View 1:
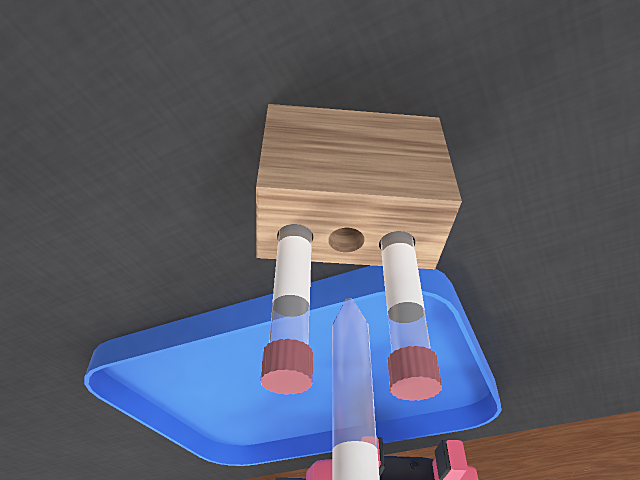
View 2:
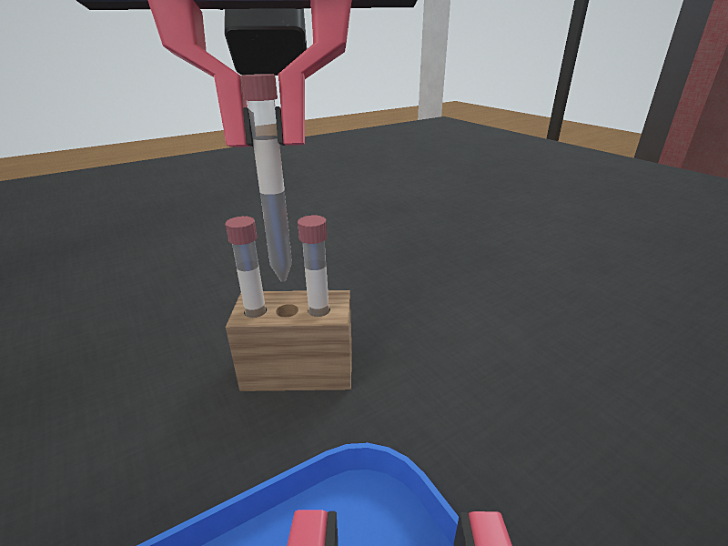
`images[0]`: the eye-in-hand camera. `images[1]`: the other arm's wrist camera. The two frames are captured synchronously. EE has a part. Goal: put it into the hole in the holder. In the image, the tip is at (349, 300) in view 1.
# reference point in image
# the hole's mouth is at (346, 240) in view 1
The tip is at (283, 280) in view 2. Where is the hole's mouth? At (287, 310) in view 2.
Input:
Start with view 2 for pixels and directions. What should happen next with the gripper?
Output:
Swing the part's back end 2° toward the viewer, pivoting on its tip. Move the part 4.4 mm away from the viewer. Then guide it straight in.
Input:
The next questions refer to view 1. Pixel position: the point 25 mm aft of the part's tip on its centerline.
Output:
(351, 371)
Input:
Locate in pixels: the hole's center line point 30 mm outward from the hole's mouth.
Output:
(349, 314)
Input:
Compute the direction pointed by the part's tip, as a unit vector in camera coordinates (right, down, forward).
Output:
[0.01, -0.70, 0.72]
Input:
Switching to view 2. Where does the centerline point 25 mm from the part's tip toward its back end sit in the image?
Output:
(277, 235)
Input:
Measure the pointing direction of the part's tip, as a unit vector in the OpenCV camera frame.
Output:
[0.02, 0.88, 0.47]
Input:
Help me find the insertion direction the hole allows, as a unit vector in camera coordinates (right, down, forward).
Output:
[0.01, 0.86, 0.51]
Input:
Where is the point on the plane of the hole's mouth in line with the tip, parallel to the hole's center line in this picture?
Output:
(287, 315)
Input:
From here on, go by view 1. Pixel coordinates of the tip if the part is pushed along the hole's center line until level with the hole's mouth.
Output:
(347, 248)
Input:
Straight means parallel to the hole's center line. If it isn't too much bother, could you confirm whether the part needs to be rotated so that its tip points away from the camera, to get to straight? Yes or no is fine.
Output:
No
